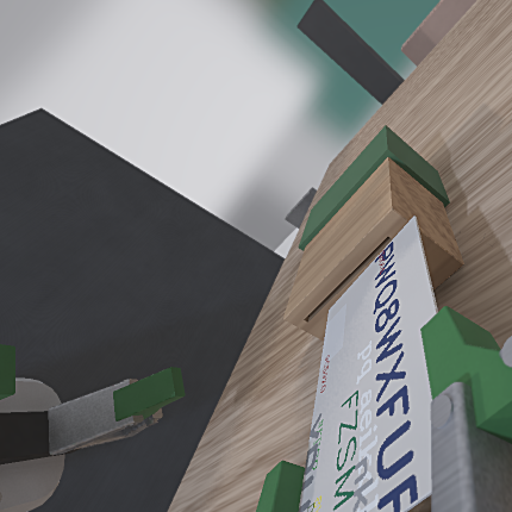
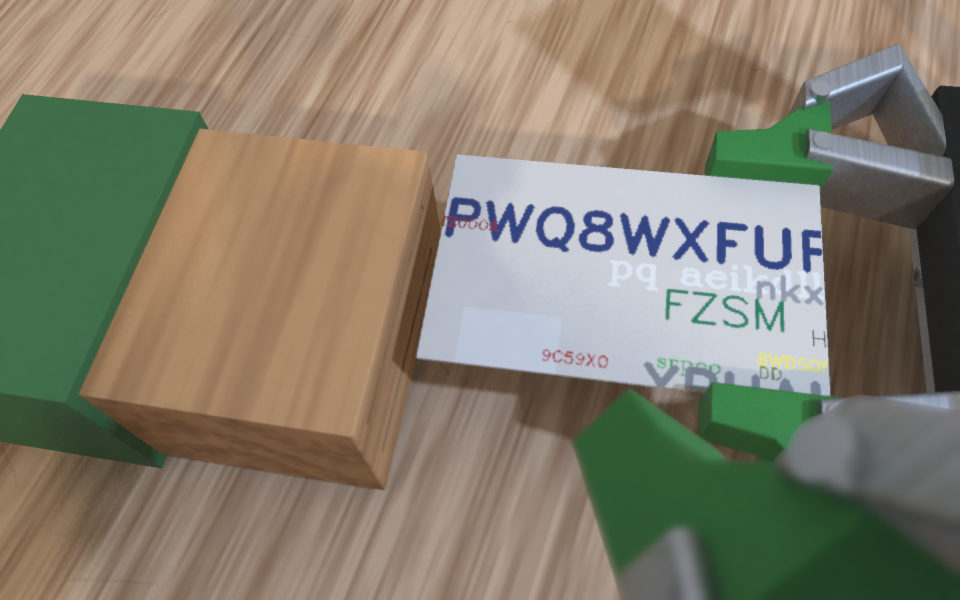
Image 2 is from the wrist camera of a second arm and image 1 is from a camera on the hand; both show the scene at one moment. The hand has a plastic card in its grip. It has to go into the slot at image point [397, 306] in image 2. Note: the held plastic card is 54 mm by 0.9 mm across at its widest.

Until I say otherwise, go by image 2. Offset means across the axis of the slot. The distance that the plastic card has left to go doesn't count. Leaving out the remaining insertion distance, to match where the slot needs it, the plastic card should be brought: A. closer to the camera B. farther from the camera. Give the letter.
A
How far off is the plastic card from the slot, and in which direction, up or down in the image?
14 mm up
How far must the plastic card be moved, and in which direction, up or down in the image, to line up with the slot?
14 mm down
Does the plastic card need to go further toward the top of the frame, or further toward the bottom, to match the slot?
Further toward the bottom
